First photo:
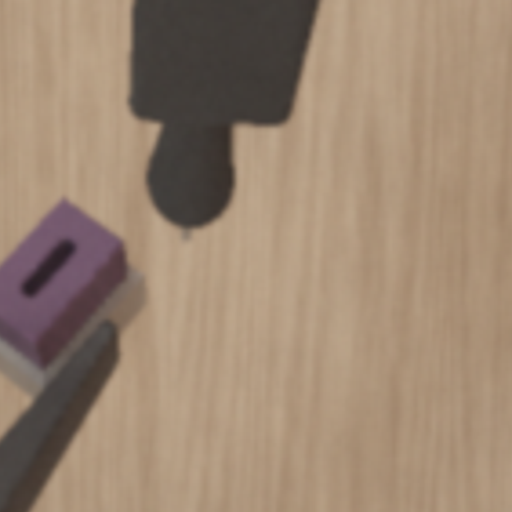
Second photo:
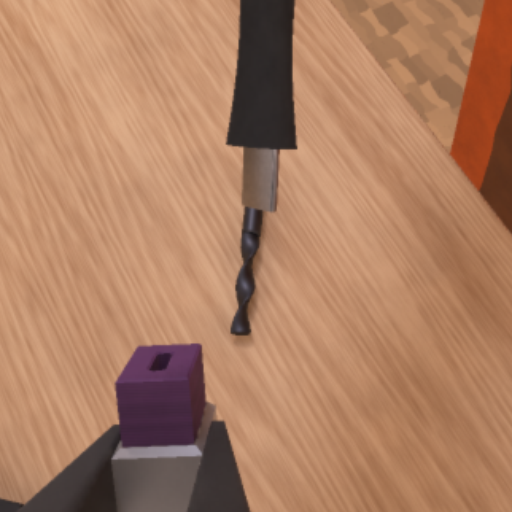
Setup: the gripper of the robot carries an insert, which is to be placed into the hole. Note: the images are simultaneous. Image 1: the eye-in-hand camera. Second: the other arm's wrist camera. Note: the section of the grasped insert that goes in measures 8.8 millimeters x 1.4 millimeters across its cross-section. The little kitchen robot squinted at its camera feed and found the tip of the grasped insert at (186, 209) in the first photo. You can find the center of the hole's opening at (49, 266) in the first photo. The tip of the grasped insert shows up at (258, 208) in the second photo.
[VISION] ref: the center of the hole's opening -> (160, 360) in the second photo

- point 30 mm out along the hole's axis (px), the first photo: (23, 163)
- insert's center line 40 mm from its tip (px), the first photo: (207, 54)
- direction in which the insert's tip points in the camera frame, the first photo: [-0.08, 0.49, 0.87]
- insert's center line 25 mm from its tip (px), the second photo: (265, 47)
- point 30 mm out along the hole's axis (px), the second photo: (143, 171)
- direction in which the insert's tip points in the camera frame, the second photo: [-0.05, 0.96, 0.29]
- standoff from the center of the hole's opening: 22 mm
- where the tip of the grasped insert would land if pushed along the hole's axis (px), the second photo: (265, 339)
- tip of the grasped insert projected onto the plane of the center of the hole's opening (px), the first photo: (190, 283)
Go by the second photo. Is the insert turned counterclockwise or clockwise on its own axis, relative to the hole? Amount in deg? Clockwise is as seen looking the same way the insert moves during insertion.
counterclockwise, 38 degrees
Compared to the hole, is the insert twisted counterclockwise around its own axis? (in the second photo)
yes
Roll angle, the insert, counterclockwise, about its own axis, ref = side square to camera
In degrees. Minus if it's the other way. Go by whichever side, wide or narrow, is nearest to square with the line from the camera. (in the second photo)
36
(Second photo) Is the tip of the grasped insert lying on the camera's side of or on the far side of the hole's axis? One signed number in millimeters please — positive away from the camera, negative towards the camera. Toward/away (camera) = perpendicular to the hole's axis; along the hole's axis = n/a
8
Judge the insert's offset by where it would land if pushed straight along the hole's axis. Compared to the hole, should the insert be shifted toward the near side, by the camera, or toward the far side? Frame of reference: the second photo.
Toward the near side, 8 mm.
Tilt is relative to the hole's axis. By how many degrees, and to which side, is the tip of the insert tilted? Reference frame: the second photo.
5° to the left
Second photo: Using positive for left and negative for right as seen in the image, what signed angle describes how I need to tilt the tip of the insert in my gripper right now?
-5°
